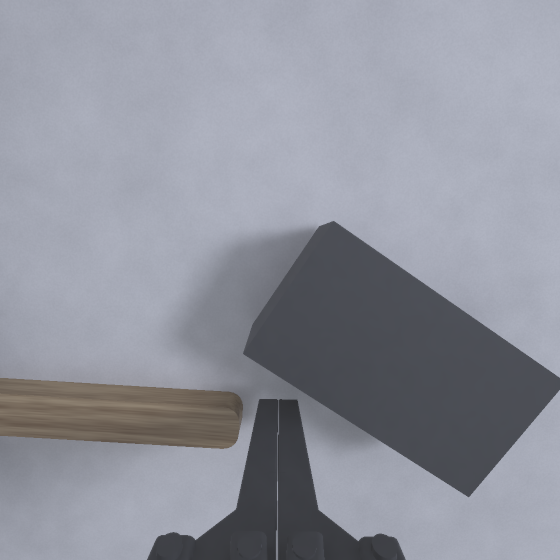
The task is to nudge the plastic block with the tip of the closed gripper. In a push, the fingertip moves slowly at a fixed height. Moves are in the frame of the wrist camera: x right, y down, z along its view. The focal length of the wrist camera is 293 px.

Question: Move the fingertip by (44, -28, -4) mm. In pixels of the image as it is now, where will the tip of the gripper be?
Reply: (396, 346)

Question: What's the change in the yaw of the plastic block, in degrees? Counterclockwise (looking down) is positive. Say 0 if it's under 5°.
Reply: 0

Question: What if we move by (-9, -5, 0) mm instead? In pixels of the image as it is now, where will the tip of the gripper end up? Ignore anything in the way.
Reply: (254, 404)

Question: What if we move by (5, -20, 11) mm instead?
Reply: (290, 358)

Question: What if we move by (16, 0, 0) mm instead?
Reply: (319, 417)
